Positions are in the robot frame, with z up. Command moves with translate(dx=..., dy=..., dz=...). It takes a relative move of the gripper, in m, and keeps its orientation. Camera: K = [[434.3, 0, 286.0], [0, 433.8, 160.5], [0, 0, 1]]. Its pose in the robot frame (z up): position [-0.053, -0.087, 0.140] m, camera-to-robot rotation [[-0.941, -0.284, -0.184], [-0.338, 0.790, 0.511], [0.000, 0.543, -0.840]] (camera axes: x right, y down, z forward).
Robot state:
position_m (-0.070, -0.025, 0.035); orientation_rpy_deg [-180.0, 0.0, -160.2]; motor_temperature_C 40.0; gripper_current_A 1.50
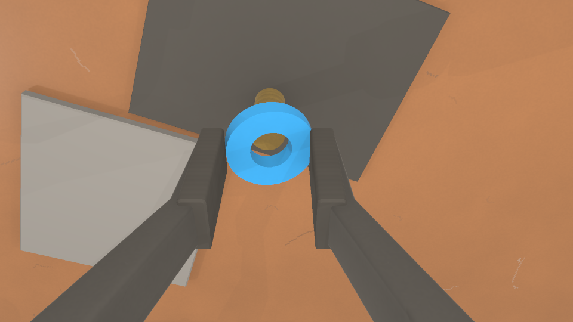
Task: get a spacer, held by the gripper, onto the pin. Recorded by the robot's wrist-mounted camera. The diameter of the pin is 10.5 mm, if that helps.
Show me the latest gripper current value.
1.50 A

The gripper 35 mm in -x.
translate(dx=-0.035, dy=0.000, dz=0.000)

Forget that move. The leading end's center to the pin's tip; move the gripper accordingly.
translate(dx=0.000, dy=0.002, dz=-0.005)
